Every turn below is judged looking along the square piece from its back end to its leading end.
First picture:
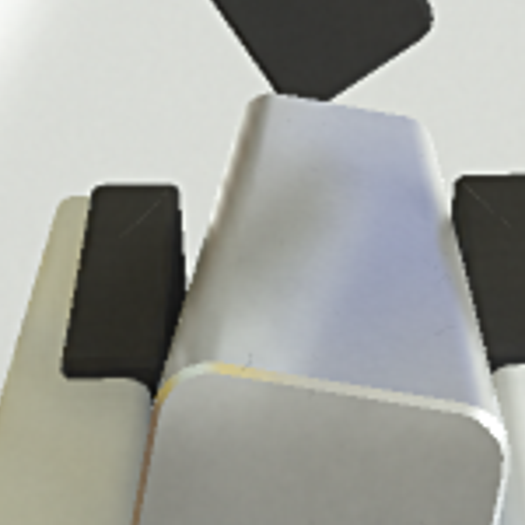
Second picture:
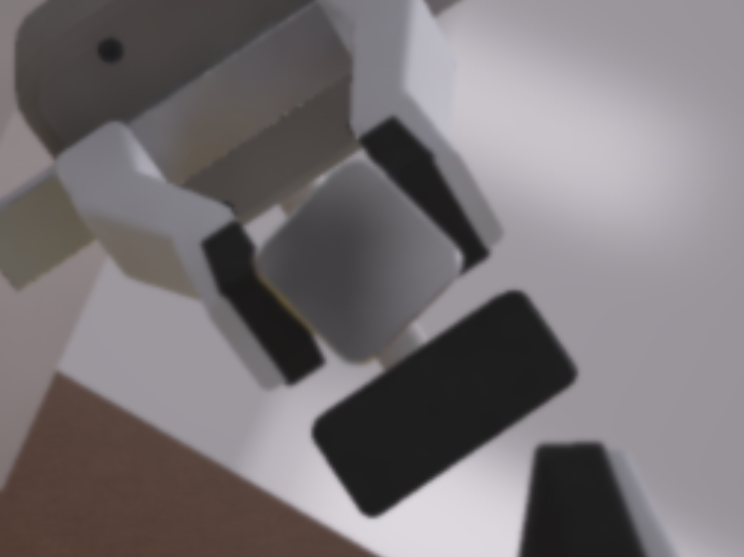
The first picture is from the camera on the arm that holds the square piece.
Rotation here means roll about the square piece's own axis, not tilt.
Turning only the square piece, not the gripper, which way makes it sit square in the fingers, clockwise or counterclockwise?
counterclockwise
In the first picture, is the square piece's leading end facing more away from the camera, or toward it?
away
